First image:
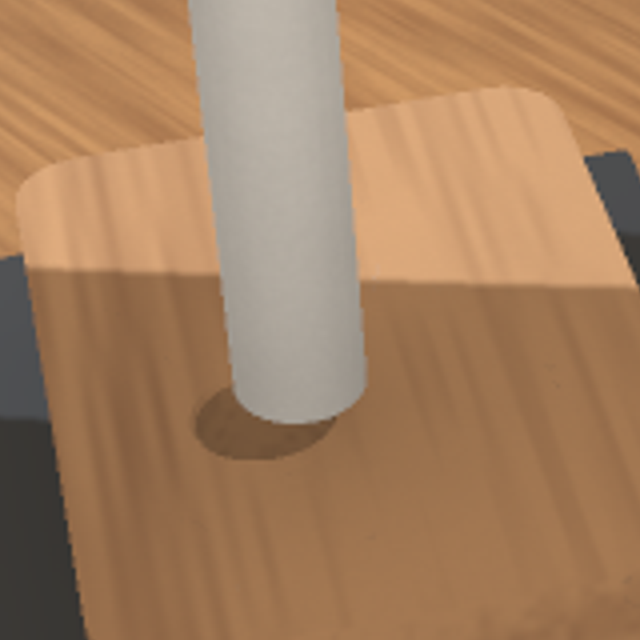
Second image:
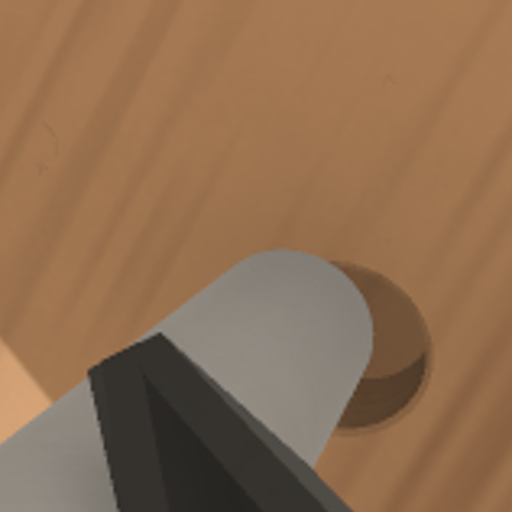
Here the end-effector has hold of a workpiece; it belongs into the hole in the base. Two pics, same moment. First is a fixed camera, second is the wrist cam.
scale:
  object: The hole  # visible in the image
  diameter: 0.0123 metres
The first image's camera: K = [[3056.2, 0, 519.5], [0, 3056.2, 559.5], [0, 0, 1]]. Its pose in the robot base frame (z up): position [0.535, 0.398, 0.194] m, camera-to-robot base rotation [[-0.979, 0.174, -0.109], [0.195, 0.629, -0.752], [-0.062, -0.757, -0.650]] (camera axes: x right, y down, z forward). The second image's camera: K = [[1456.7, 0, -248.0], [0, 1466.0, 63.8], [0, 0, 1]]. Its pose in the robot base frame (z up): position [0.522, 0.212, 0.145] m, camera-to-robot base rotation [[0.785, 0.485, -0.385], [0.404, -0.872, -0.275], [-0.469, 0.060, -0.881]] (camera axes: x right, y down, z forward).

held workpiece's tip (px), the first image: [300, 381]
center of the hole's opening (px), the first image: [264, 414]
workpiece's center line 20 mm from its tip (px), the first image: [281, 195]
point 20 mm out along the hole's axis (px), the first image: [236, 227]
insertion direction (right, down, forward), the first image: [0.06, 0.76, 0.65]
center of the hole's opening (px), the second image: [336, 348]
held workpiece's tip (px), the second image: [288, 329]
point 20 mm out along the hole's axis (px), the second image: [299, 422]
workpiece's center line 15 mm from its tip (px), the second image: [252, 370]
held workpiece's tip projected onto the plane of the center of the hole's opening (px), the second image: [293, 320]
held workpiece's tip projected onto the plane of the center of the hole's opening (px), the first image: [304, 408]
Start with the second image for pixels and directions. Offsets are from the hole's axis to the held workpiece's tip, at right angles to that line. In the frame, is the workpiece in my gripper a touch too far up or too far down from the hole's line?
up
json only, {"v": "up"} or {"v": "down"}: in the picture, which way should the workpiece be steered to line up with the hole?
{"v": "down"}
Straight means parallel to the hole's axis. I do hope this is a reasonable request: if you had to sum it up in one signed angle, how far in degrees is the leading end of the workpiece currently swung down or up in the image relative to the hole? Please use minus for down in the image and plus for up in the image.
-2°
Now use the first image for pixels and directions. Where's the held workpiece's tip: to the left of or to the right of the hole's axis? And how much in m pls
0.0036 m right
